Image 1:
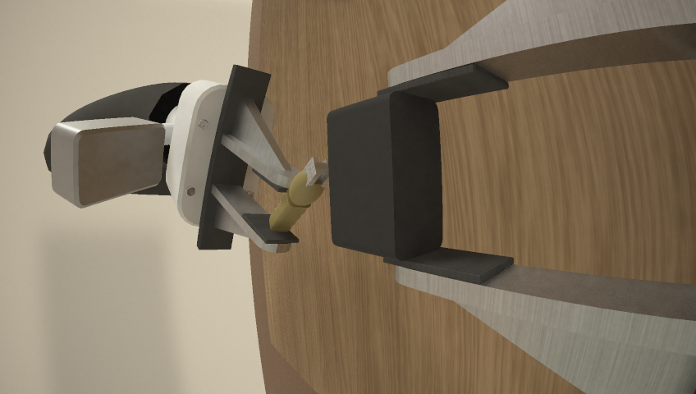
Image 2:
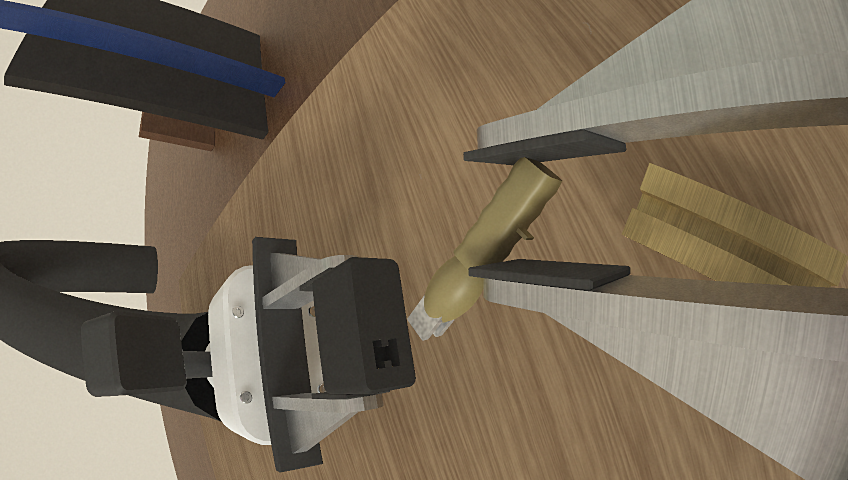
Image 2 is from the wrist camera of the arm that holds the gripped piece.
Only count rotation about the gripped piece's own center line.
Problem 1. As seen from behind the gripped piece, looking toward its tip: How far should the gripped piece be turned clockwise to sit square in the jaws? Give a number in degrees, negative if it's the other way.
-7
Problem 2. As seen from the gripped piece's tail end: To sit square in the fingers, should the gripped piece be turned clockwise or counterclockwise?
Counterclockwise
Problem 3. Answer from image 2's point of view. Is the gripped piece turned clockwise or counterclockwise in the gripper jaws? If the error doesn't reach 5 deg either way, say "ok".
Clockwise
